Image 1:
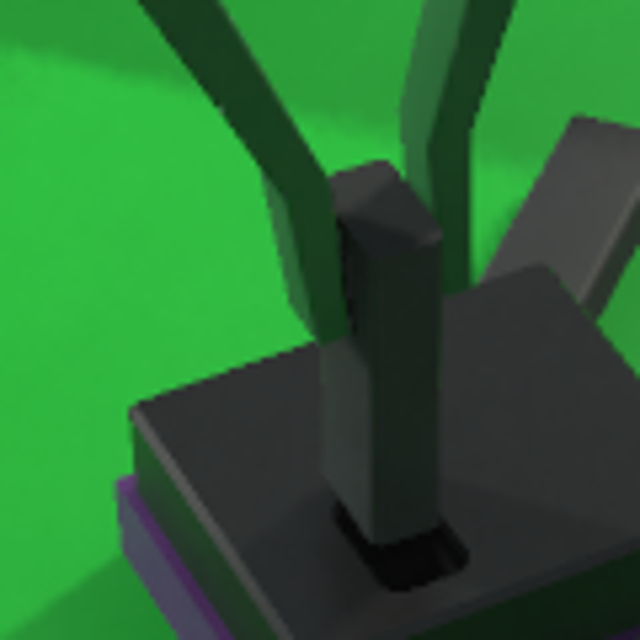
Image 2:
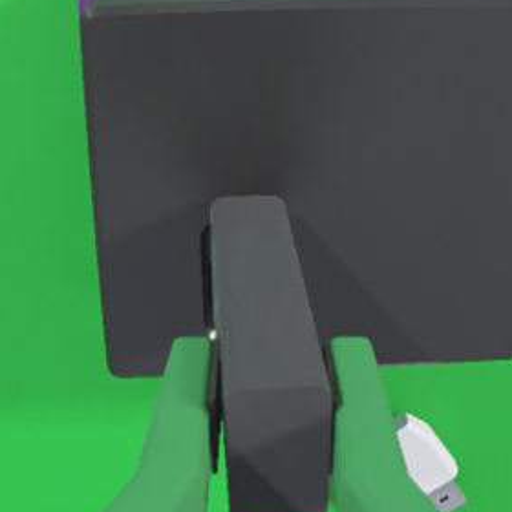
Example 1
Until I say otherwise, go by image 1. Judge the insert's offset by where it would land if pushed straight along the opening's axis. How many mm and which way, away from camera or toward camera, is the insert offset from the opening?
6.1 mm away from the camera.

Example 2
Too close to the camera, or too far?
Too far.

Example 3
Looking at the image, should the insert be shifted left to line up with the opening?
No
